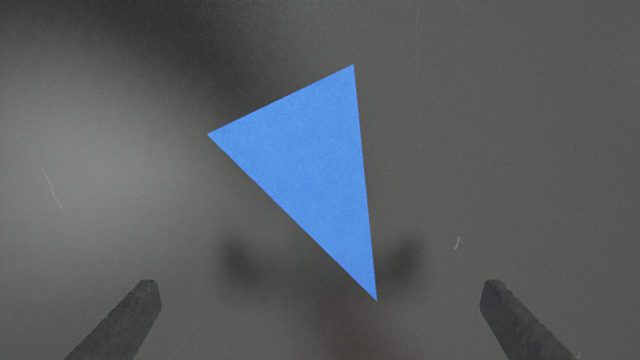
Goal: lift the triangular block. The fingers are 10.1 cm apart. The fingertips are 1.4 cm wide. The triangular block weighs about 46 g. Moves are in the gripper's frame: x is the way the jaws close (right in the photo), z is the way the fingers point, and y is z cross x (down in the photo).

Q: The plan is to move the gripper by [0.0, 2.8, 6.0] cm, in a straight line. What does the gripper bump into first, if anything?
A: The table

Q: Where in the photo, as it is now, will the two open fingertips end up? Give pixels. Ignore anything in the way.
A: [219, 252] and [421, 253]

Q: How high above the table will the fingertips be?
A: -2.2 cm

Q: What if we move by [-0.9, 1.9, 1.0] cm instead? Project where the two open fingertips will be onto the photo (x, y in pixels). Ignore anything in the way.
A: [156, 316] and [435, 316]

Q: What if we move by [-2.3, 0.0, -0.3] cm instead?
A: [79, 301] and [410, 301]
